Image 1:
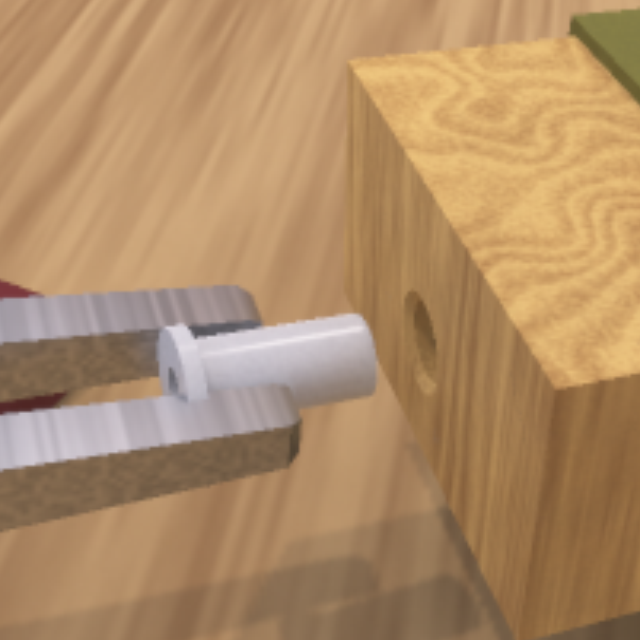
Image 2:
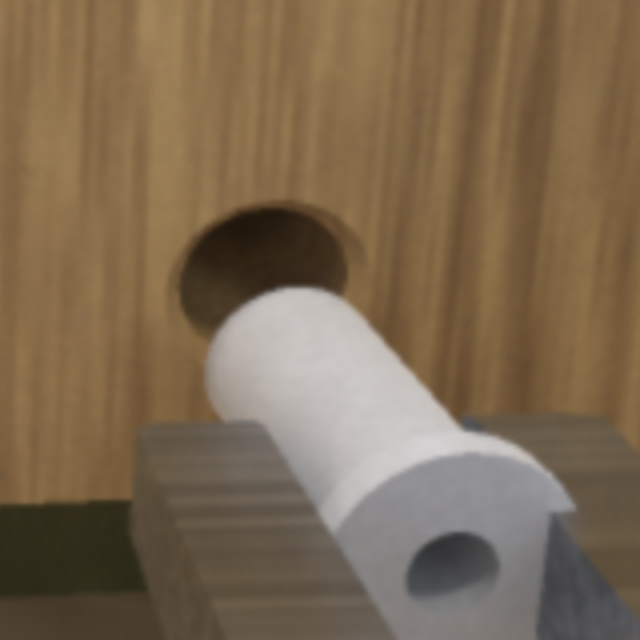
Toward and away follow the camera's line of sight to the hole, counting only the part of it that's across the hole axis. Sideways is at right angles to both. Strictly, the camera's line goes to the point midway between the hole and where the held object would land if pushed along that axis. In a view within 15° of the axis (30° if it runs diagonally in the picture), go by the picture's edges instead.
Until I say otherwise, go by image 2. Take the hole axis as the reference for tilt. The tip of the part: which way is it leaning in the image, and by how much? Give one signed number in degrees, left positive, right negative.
6°
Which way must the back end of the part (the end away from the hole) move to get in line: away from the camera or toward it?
Away from the camera
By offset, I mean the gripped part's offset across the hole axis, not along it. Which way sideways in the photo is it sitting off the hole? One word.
left
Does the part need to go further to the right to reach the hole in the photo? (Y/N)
Y
